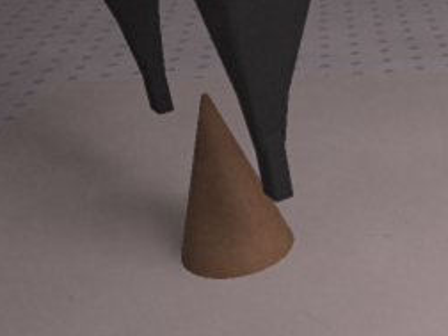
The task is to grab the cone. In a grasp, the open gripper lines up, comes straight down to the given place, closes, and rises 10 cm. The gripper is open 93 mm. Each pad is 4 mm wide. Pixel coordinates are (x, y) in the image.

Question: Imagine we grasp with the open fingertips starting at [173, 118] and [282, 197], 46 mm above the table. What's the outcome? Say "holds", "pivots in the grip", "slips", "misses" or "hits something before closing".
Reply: holds
